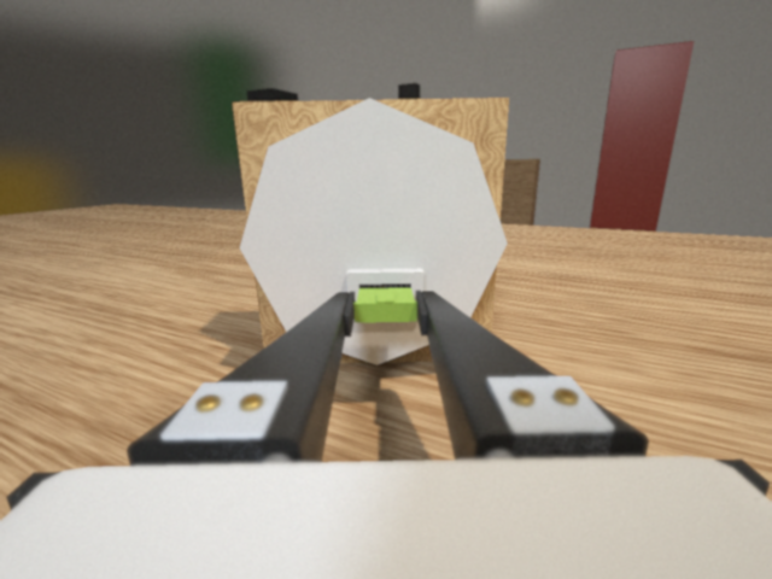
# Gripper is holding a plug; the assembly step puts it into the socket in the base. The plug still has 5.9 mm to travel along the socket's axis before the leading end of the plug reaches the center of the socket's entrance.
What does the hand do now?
It's lined up and straight, so push it straight in.
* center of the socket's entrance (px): [385, 292]
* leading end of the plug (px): [385, 296]
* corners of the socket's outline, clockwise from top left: [358, 284], [411, 283], [411, 300], [359, 301]
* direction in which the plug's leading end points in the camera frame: [-0.01, -0.31, 0.95]
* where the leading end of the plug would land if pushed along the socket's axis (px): [385, 292]
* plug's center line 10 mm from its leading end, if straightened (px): [385, 304]
